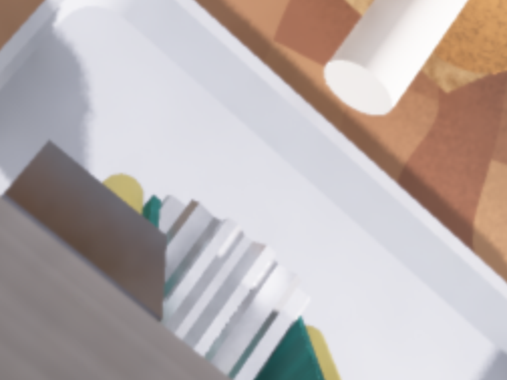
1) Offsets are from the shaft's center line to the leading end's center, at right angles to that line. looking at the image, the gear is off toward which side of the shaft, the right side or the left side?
the left side

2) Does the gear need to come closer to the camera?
Yes.
